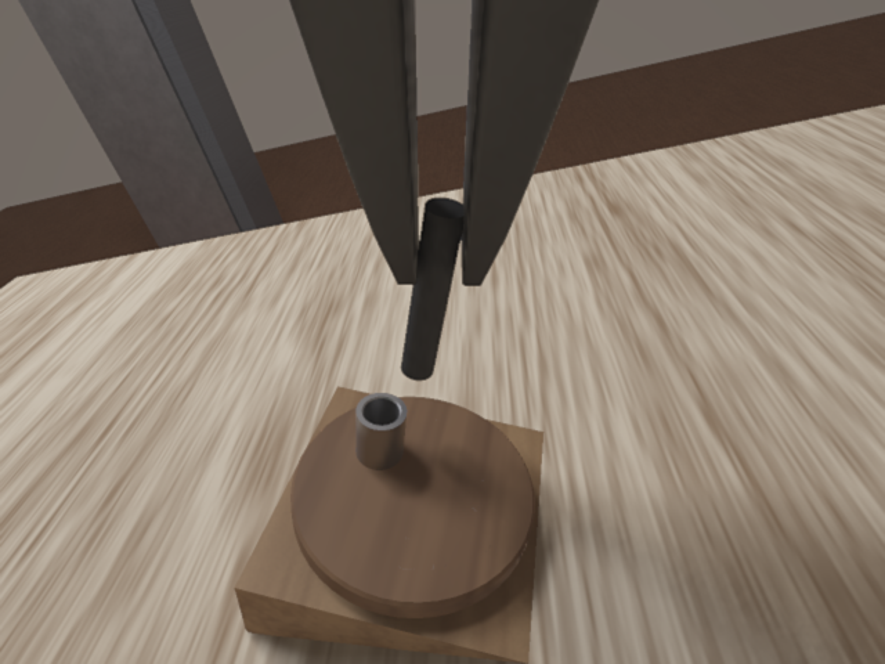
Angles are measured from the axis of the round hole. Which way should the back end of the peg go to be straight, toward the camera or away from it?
Away from the camera, by 2.3°.
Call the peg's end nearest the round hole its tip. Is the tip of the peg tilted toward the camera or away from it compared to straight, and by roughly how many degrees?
Away from the camera, 2.3°
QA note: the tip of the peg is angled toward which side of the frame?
Left
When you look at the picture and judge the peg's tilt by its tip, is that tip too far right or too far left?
The tip is too far left.
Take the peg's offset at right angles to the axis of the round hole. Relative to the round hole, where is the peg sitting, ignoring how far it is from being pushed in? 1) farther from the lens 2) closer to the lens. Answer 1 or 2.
1
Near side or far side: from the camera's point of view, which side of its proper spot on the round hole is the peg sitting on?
Far side
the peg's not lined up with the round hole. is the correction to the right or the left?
to the left
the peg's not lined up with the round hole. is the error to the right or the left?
to the right
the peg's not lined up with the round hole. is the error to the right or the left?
to the right
